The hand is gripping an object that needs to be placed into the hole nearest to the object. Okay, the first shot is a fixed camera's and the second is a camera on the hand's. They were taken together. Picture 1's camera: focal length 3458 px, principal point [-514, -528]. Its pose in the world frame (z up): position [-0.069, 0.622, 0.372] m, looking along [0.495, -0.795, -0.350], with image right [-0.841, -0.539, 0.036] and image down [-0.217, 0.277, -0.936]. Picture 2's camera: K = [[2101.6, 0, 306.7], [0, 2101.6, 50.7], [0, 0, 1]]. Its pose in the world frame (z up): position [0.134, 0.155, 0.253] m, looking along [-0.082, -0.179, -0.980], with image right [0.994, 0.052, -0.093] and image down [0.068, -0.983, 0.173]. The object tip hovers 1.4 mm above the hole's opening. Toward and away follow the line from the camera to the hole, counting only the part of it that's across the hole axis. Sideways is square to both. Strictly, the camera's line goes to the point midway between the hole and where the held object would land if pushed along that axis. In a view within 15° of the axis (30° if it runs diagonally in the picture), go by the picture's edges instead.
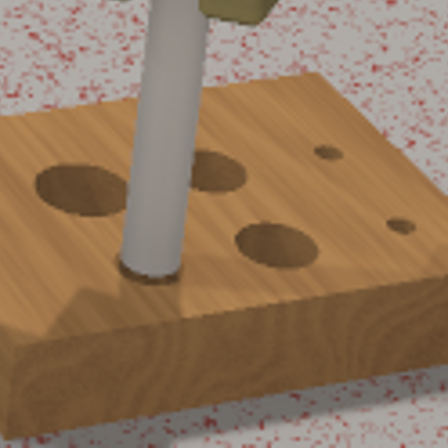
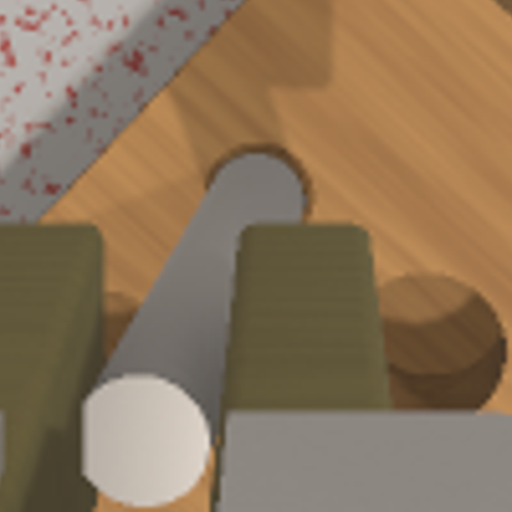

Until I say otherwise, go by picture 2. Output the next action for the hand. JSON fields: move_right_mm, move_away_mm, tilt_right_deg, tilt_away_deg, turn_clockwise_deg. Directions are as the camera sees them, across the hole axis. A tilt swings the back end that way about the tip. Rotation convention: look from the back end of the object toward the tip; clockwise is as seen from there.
{"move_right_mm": 0.0, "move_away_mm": 0.0, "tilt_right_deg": 0, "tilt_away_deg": 0, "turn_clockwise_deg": 0}
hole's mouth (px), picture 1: [149, 266]
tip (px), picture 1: [150, 259]
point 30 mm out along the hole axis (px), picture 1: [166, 122]
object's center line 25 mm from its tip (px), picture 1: [164, 140]
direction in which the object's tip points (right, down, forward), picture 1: [-0.04, 0.94, 0.35]
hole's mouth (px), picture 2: [259, 196]
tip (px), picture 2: [257, 199]
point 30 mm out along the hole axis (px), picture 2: [224, 268]
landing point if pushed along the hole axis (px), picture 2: [258, 196]
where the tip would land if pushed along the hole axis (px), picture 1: [149, 266]
